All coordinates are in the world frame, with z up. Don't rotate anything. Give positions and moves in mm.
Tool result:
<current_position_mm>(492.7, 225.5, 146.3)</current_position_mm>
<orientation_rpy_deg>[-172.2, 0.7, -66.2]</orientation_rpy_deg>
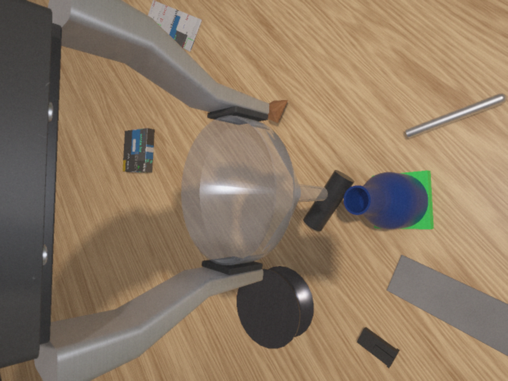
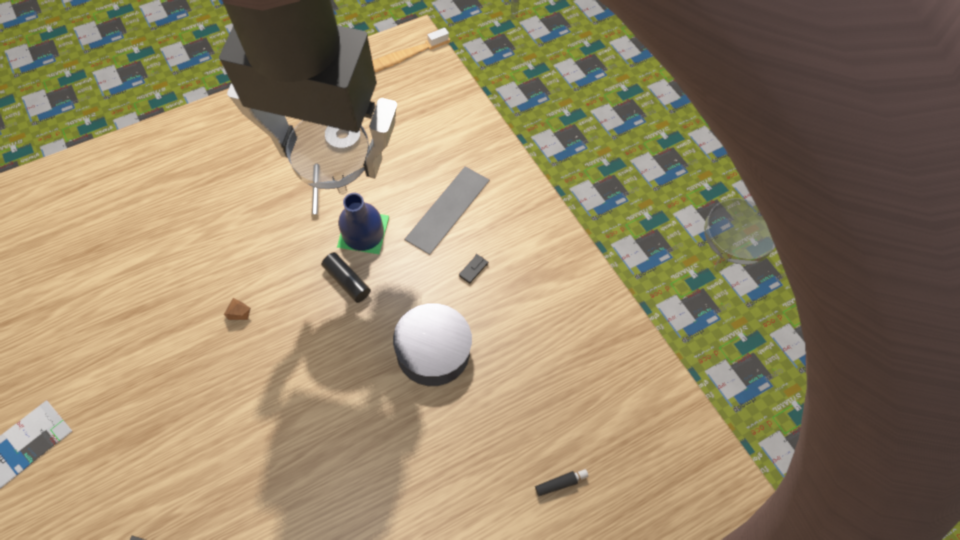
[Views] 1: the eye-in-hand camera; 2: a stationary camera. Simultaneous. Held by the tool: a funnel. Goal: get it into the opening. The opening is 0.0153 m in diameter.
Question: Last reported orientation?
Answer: [-172.2, 0.7, -66.2]
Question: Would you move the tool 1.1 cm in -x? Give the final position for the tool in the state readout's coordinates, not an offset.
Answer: (481.7, 225.5, 146.3)
